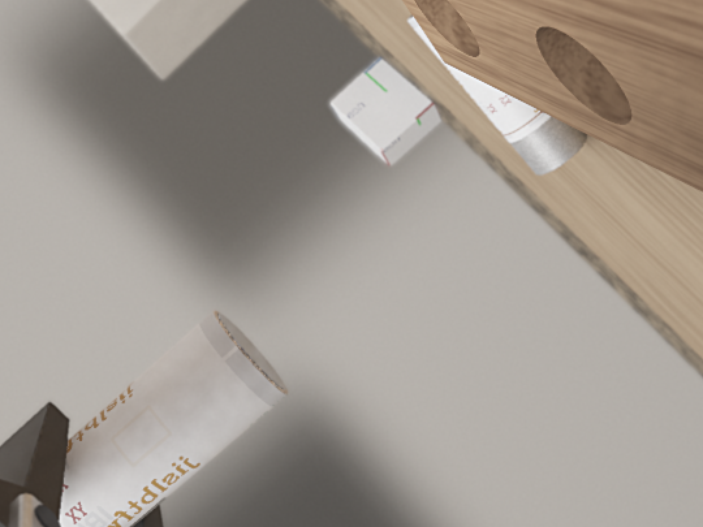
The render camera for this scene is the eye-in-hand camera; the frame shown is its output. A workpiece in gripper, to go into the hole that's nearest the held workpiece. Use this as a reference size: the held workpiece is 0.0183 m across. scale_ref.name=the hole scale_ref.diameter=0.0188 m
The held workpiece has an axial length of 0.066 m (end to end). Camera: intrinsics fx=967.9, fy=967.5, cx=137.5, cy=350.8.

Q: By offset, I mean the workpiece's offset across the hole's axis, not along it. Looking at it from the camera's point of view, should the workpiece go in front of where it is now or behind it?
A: front

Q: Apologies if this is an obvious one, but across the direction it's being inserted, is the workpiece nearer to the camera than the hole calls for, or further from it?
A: further

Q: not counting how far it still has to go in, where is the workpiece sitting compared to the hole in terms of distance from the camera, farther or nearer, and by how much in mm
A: farther, 5.0 mm

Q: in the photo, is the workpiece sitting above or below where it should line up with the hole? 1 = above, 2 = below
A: 1

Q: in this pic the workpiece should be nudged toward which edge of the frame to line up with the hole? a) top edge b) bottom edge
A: b
